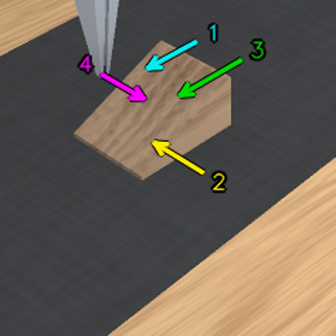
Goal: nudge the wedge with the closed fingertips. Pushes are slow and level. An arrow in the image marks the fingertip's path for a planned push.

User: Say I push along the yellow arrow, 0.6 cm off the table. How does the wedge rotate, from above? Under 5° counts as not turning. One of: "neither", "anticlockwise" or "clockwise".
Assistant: clockwise
